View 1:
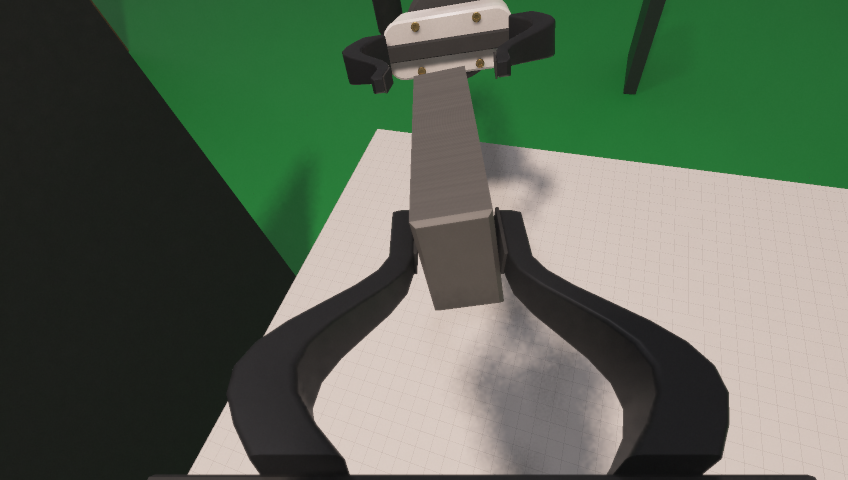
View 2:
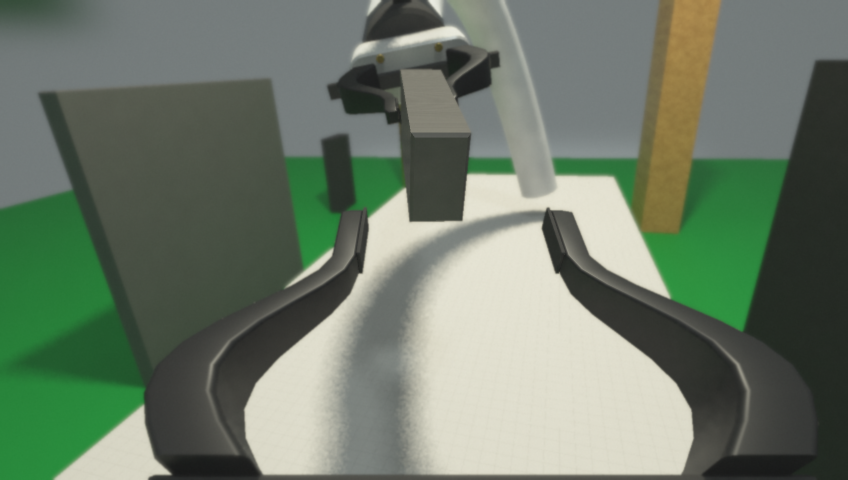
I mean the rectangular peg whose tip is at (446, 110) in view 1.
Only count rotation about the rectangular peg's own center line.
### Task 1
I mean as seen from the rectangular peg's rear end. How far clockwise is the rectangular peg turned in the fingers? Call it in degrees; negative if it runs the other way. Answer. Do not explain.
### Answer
-11.6
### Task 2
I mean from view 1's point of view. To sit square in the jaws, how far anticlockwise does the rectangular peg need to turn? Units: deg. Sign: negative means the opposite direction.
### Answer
-11.6
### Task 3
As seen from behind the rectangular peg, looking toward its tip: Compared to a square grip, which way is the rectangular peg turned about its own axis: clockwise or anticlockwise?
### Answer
anticlockwise
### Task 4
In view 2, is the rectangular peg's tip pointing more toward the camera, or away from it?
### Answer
toward
